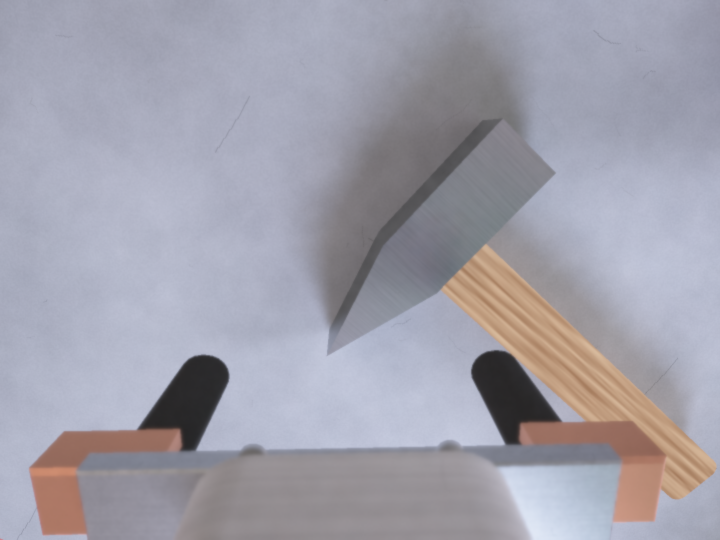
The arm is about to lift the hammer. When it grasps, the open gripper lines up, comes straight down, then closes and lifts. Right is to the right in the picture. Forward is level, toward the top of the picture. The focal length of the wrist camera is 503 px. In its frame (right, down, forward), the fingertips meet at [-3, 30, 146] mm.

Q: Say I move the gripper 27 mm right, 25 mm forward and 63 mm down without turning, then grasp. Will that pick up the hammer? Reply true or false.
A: true

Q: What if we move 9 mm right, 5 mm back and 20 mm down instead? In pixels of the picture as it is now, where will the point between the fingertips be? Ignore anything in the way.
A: [376, 357]

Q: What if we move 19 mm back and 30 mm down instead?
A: [351, 382]

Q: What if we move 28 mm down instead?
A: [350, 335]

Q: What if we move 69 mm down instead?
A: [349, 297]

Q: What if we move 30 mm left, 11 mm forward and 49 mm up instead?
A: [191, 441]

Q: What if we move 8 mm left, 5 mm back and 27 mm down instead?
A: [327, 350]
